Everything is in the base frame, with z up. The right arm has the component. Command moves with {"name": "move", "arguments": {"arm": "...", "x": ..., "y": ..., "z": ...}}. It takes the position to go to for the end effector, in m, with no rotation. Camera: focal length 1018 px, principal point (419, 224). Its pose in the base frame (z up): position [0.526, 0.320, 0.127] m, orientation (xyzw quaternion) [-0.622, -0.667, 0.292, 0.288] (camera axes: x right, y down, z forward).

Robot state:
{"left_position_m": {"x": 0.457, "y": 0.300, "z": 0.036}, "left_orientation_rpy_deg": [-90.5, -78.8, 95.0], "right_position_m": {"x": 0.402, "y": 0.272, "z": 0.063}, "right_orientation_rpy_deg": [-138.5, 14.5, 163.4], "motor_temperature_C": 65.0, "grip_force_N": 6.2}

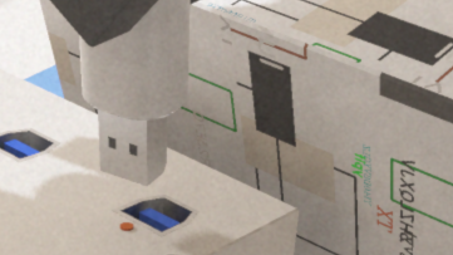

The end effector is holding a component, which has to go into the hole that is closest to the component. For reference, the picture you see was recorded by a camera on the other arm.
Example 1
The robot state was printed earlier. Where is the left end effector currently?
{"x": 0.457, "y": 0.300, "z": 0.036}

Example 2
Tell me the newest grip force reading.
6.2 N
